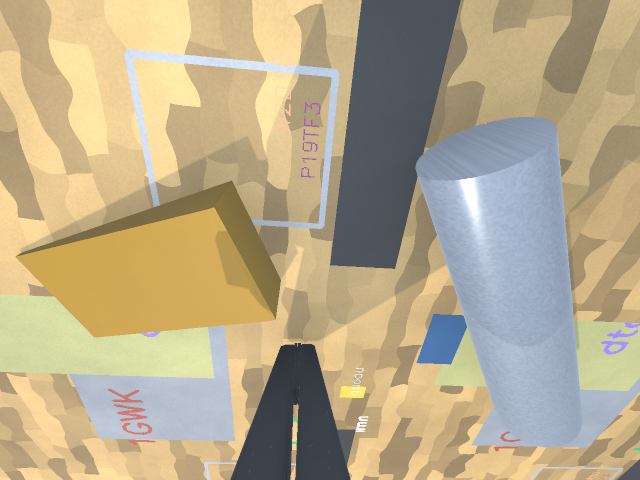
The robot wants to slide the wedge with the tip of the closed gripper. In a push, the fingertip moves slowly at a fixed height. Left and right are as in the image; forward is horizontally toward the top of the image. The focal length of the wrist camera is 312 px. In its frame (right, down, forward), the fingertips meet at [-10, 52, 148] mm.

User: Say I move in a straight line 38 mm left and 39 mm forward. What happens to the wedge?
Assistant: It slides along with almost no turn.
